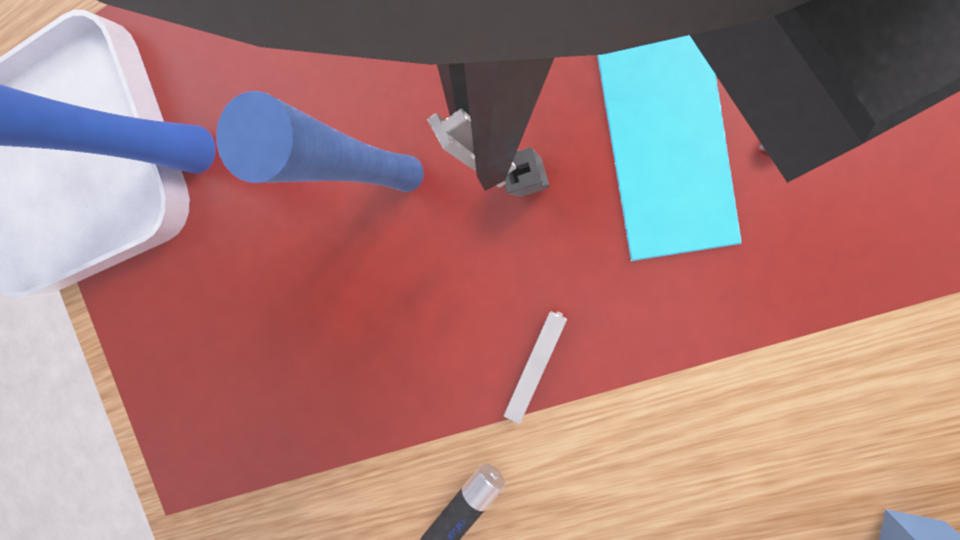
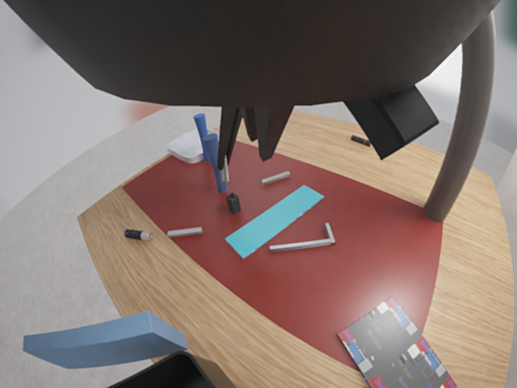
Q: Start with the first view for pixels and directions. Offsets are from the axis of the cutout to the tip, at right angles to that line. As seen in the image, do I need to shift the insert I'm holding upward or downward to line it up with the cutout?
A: upward
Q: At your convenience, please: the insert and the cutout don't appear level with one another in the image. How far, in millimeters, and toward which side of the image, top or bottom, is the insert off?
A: Toward the bottom, 3.1 mm
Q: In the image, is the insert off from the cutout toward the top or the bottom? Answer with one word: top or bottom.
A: bottom
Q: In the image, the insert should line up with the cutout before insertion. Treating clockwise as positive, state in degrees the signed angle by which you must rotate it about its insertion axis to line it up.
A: +14°
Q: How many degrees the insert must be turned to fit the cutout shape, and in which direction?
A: 14° clockwise
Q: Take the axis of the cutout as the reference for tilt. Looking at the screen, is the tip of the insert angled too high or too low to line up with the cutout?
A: Too low
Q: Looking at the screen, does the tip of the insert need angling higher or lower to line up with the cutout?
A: Higher
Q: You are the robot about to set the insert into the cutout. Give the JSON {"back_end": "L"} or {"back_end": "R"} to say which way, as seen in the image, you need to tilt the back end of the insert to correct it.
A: {"back_end": "R"}
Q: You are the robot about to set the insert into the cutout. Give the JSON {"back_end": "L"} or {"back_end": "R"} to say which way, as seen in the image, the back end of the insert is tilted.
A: {"back_end": "L"}
